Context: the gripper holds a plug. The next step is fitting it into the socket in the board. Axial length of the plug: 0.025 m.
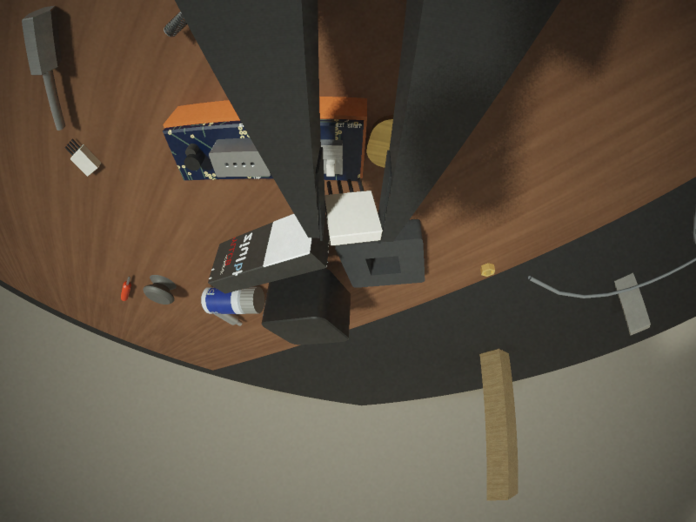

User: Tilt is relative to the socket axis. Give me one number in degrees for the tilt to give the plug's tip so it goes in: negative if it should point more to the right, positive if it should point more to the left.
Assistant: -11°

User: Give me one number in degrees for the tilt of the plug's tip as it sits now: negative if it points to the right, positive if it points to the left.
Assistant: +11°

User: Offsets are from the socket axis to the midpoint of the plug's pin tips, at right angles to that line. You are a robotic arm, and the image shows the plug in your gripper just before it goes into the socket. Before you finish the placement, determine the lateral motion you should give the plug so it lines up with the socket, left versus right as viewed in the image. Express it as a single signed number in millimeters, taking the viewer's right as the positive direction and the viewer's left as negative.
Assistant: -37.9 mm

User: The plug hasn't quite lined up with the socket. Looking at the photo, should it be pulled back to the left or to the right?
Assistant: It should be pulled back to the left.
